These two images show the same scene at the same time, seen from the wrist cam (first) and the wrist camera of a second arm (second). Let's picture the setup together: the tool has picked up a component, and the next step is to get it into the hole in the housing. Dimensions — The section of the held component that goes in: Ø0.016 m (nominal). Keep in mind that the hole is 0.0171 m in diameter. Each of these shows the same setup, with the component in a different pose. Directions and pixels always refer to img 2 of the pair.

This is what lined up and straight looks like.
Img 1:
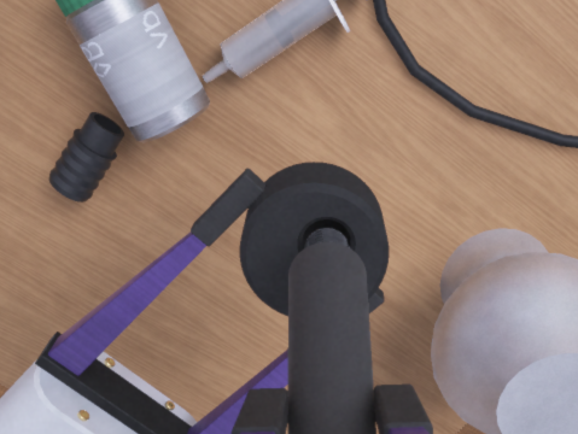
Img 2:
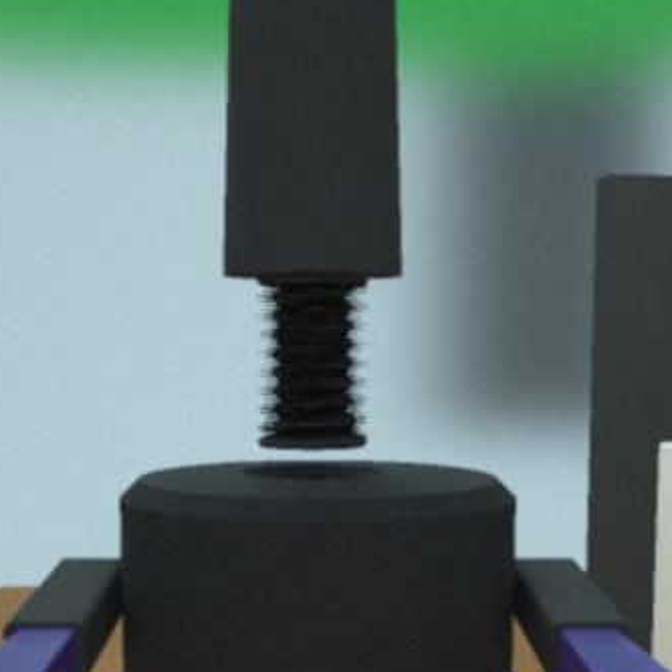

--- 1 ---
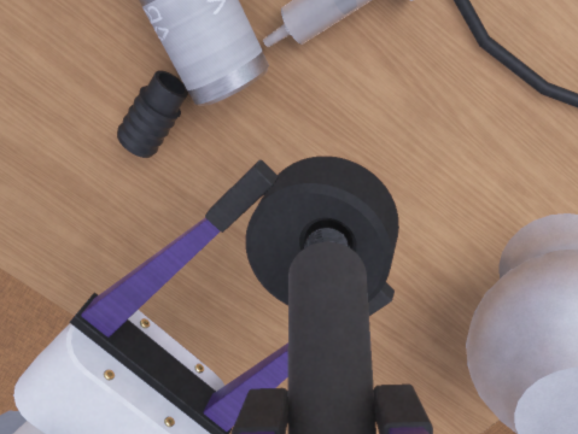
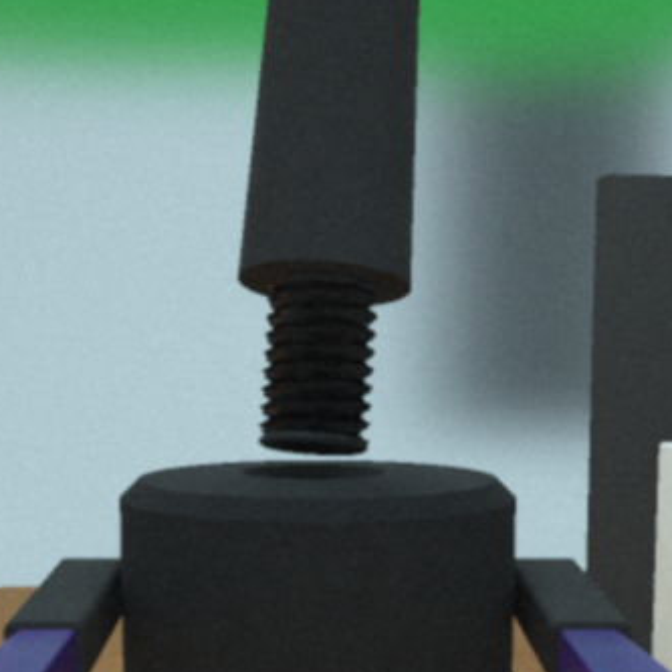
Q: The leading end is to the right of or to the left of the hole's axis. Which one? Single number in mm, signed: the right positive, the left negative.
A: 0.0
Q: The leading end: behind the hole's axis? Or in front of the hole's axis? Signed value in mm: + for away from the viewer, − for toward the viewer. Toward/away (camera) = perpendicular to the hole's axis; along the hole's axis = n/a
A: +0.2
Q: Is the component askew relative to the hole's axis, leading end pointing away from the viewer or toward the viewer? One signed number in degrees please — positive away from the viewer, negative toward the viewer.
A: -12
